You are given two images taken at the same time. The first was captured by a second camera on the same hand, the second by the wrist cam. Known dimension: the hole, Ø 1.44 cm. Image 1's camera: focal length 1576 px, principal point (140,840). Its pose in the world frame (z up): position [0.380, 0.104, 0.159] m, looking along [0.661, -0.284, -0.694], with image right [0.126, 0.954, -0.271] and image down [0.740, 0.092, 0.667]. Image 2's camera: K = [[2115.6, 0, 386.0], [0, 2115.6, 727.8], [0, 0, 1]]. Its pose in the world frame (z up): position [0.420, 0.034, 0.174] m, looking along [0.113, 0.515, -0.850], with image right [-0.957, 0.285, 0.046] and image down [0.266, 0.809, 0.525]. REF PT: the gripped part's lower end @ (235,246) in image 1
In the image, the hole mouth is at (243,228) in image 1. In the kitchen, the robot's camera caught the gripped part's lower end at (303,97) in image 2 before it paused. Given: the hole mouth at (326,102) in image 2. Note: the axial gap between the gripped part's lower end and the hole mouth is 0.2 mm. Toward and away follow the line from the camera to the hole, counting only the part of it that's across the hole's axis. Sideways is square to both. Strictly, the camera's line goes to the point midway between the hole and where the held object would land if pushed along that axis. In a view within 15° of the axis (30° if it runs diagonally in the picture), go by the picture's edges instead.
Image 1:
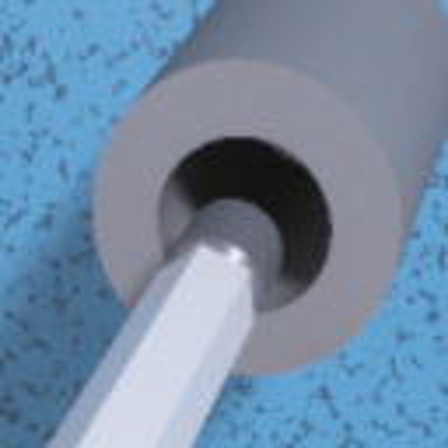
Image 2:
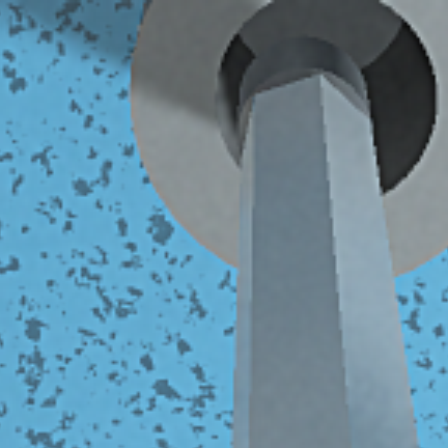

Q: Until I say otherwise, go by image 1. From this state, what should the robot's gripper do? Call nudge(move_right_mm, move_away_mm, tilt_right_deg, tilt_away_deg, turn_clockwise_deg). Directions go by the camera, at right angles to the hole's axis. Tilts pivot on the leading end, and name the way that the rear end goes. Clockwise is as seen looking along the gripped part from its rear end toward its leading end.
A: nudge(-0.1, -1.6, 0, 0, 0)

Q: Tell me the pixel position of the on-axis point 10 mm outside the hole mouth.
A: (213,280)

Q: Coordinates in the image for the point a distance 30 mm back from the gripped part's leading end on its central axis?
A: (134,423)

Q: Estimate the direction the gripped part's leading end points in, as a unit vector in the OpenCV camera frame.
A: [0.27, -0.66, 0.70]

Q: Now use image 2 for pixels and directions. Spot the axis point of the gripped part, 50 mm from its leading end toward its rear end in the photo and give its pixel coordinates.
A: (319,402)

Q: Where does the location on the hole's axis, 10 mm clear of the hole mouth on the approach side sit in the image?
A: (330,146)

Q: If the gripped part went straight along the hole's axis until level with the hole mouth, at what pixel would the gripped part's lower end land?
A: (303,96)

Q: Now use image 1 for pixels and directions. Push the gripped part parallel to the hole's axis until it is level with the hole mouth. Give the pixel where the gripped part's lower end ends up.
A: (235,245)
